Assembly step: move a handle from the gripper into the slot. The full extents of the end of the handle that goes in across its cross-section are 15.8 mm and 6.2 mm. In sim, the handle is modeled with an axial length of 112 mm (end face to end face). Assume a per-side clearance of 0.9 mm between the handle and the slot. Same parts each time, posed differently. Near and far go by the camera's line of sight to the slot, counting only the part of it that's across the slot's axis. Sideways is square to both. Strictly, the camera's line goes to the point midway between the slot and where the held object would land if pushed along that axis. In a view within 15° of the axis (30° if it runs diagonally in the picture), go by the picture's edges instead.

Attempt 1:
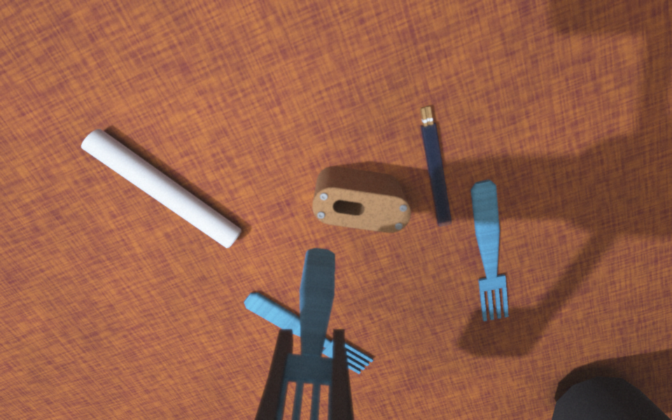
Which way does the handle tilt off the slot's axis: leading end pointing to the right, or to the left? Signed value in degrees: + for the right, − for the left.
0.0
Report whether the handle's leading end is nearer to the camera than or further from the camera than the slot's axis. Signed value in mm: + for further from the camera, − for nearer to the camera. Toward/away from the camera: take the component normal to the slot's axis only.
21.9
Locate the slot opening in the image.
[348, 207]

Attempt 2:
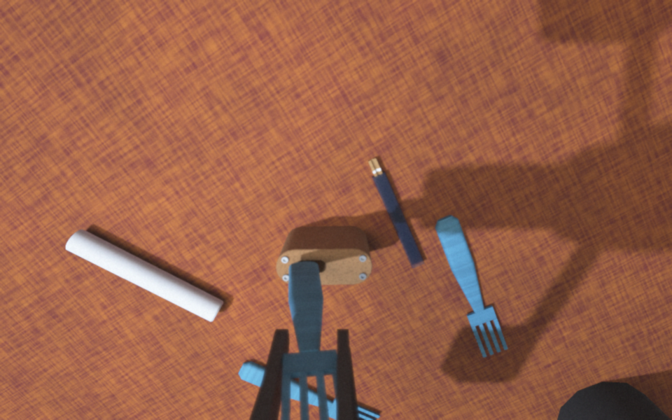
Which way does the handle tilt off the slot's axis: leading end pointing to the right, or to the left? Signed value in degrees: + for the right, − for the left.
-7.0
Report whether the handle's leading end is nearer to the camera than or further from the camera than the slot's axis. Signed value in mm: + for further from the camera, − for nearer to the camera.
-2.5
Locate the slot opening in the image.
[310, 266]

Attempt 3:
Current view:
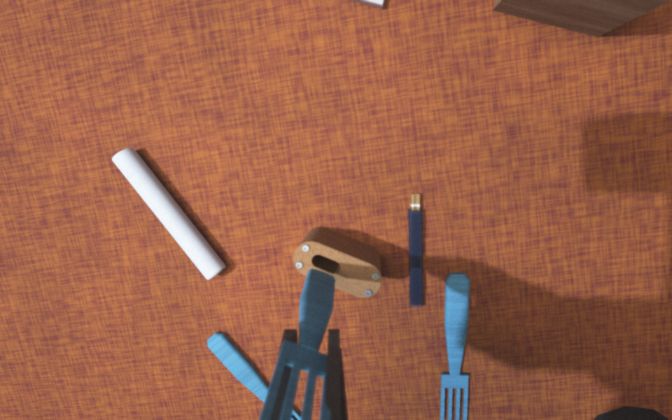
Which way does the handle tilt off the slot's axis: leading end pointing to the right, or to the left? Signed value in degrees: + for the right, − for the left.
-4.1
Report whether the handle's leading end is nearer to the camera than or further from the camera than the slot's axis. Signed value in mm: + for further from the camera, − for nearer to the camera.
2.6
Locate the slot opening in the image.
[325, 264]

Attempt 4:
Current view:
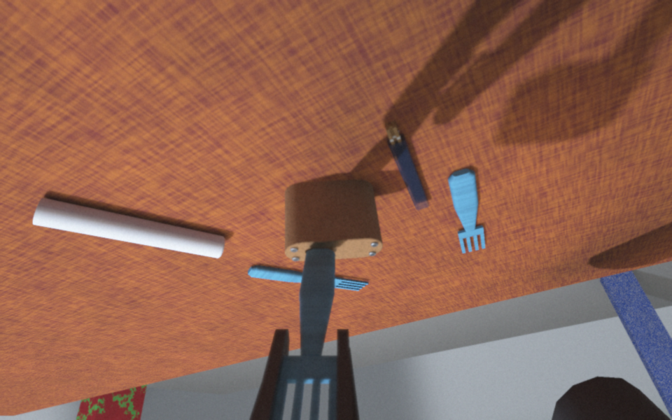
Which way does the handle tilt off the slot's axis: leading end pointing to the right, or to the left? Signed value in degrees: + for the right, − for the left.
4.6
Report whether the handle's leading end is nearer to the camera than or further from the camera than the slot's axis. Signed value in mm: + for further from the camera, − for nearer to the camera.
-2.3
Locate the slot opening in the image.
[320, 251]

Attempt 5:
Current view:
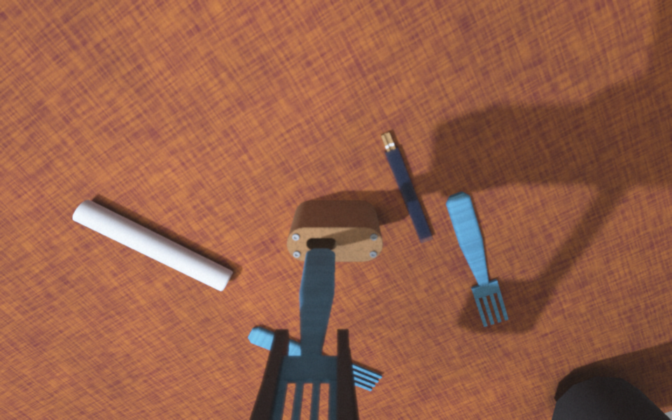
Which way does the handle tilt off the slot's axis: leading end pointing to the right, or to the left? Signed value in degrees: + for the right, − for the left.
0.0
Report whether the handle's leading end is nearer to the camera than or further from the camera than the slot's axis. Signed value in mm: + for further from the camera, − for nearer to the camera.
0.0
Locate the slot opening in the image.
[321, 244]

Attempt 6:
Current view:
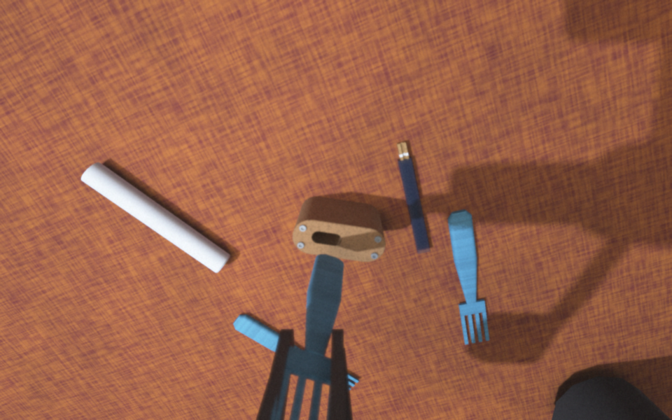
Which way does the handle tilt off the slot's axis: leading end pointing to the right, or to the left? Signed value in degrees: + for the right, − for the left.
1.9
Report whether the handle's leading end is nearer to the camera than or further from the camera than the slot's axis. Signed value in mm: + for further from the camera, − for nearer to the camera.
5.0
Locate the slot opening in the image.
[326, 238]

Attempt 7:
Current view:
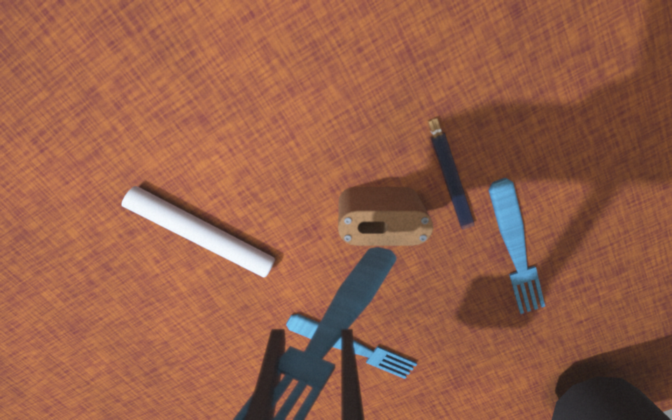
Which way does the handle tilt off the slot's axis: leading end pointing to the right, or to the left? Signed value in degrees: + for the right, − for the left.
26.6
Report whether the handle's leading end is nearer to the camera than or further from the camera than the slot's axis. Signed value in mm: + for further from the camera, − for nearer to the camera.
4.2
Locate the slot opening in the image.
[372, 227]

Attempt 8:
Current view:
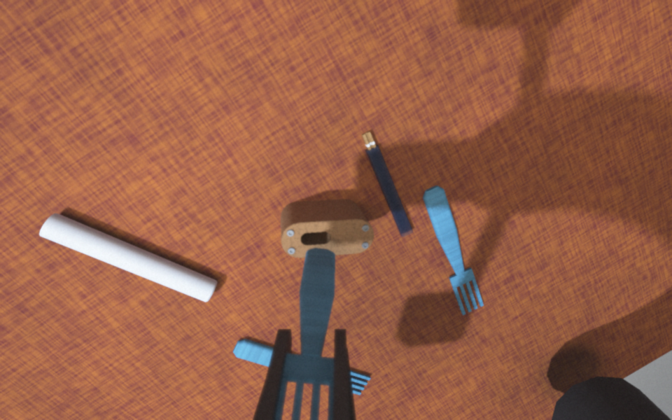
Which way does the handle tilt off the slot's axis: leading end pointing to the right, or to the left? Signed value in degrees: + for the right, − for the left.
9.9
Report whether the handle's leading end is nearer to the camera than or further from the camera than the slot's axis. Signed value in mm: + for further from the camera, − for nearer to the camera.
1.9
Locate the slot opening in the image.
[315, 238]
